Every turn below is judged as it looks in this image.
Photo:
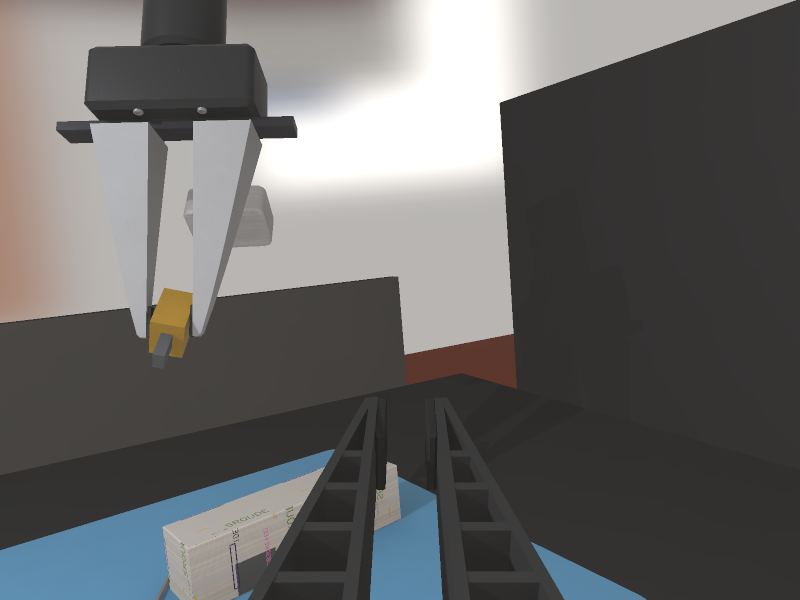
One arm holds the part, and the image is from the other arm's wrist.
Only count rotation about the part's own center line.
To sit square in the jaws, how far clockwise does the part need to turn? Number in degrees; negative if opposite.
-17
